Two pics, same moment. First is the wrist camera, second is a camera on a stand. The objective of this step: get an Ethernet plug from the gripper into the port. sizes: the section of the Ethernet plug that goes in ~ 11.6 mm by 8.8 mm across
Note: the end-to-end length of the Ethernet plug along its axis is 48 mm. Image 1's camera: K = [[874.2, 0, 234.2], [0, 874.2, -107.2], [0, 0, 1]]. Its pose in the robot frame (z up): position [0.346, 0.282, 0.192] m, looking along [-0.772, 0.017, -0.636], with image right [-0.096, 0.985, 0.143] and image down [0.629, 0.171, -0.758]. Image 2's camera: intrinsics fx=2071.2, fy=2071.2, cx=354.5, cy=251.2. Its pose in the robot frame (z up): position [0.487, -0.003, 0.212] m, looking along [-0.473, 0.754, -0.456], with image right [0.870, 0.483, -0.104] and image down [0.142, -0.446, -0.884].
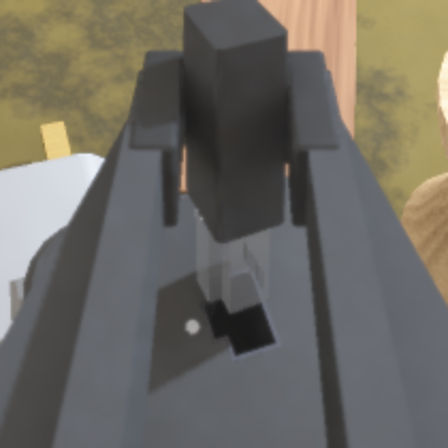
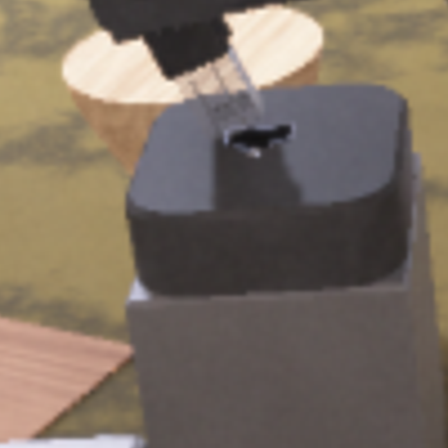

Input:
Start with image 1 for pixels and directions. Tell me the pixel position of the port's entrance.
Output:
(242, 312)

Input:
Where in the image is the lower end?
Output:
(234, 281)

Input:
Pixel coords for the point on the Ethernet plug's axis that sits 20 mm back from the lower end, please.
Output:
(234, 181)

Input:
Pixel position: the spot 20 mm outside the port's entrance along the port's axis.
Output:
(263, 250)

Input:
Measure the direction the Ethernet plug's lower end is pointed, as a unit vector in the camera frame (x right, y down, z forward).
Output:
[0.00, 0.93, 0.37]

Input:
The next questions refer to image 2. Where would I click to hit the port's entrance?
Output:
(259, 135)

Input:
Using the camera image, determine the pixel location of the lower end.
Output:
(237, 123)

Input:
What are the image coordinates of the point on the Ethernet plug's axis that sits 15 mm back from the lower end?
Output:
(200, 57)

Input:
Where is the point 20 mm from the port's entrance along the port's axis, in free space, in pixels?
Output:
(246, 38)

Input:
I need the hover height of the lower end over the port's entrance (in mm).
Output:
3.0

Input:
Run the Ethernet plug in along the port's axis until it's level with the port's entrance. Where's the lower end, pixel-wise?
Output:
(239, 137)

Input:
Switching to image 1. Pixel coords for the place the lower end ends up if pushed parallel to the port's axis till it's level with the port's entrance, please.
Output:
(231, 290)

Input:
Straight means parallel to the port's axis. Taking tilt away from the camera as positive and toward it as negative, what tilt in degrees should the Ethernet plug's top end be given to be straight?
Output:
-15.5°

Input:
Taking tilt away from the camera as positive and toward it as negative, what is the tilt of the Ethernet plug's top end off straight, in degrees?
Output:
+15.5°

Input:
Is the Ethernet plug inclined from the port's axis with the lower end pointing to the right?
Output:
Yes

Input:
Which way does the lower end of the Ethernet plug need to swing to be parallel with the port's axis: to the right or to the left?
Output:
Left

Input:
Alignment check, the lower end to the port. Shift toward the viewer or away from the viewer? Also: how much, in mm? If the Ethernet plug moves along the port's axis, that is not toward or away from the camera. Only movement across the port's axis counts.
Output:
2.8 mm toward

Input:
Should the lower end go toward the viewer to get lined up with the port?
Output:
Yes
